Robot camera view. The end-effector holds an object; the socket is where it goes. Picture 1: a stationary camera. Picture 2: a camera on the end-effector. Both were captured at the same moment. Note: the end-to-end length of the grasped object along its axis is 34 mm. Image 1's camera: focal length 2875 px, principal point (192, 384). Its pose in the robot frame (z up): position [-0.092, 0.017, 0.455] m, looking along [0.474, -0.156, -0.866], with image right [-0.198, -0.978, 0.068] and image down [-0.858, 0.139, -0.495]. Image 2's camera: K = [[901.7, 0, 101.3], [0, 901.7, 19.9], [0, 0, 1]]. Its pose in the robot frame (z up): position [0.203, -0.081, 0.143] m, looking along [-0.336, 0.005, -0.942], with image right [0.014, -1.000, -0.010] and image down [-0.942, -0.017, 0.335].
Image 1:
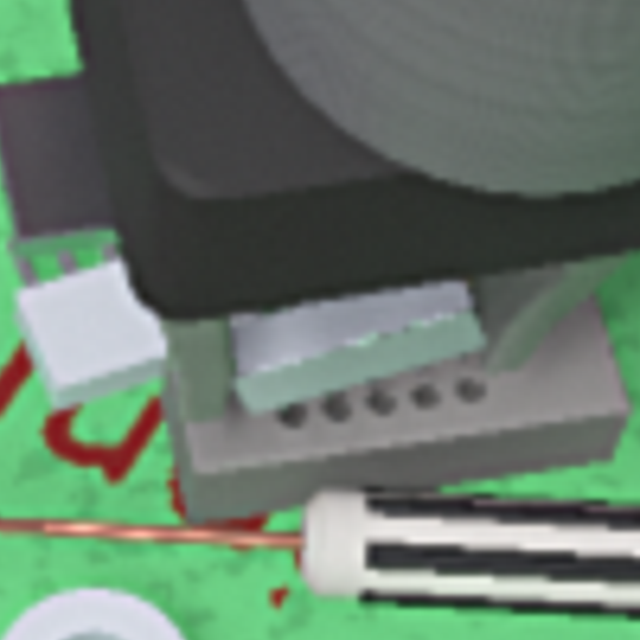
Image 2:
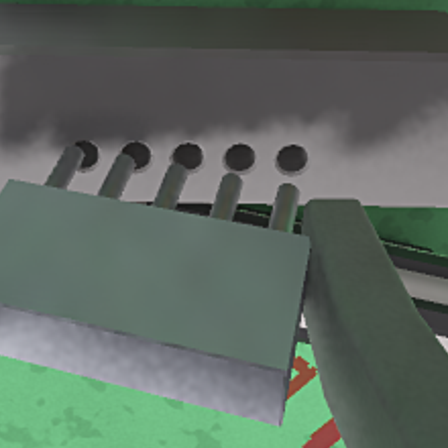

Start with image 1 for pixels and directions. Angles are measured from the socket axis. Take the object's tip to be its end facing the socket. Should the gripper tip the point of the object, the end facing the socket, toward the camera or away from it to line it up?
Toward the camera

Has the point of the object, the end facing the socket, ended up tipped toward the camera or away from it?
Away from it

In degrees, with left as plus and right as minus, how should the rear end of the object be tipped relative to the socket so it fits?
-12°

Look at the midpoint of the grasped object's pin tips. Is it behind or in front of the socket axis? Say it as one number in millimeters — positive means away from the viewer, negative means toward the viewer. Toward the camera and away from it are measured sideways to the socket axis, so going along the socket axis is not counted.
0.3
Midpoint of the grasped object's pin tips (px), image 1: (373, 377)
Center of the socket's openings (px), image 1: (382, 401)
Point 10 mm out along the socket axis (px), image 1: (389, 372)
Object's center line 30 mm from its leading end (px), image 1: (347, 327)
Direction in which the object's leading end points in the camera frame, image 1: [0.20, 0.27, 0.94]
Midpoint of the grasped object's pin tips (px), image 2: (177, 172)
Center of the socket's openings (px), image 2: (188, 158)
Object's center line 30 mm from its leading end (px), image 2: (114, 327)
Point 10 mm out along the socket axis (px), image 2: (193, 191)
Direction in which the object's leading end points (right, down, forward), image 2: [0.32, -0.47, 0.82]
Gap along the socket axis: 6.7 mm
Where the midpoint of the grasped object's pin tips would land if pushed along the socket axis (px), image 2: (174, 150)
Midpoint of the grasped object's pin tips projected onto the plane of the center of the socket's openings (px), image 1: (368, 396)

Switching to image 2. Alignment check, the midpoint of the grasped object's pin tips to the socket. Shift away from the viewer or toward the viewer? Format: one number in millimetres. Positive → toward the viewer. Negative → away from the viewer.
-1.6

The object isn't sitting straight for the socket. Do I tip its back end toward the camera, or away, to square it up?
Toward

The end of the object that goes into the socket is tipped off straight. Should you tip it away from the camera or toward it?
away

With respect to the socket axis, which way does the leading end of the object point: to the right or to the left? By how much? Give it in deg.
Right, 19°

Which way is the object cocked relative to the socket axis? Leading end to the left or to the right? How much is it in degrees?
Right, 19°
